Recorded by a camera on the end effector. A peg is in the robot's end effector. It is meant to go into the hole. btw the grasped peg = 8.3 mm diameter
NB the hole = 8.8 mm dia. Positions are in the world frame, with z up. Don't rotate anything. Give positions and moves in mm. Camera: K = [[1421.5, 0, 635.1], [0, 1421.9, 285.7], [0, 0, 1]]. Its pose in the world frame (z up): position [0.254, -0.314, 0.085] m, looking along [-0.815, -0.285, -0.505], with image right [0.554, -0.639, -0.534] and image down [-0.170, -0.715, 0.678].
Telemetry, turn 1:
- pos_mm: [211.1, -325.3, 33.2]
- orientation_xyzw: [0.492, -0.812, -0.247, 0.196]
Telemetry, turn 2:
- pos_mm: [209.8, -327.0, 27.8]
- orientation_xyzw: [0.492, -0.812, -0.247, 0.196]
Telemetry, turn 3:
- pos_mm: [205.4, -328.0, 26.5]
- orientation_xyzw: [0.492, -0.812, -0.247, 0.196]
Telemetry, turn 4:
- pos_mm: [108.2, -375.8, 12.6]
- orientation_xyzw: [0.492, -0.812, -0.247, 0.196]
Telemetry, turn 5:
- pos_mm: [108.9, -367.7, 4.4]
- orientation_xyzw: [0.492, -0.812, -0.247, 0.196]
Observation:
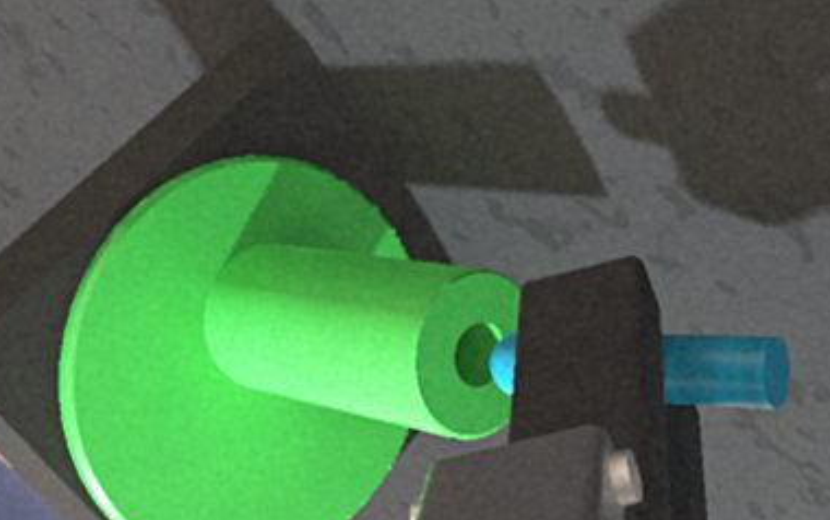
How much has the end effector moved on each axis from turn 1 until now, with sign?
[-102.2, -42.4, -28.8]

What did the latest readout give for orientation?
[0.492, -0.812, -0.247, 0.196]

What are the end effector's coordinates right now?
[108.9, -367.7, 4.4]

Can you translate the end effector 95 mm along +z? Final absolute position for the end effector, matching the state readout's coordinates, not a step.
[108.9, -367.7, 99.4]
